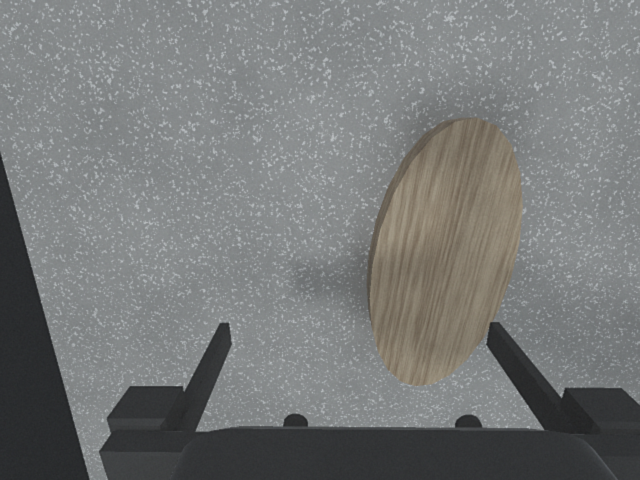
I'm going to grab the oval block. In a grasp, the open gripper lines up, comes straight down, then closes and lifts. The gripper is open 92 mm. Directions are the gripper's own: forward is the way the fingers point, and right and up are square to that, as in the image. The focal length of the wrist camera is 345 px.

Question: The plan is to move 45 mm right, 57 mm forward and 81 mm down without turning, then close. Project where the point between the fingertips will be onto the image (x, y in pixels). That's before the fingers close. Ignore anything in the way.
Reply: [423, 391]

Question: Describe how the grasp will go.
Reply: The fingers miss it, and close on air.
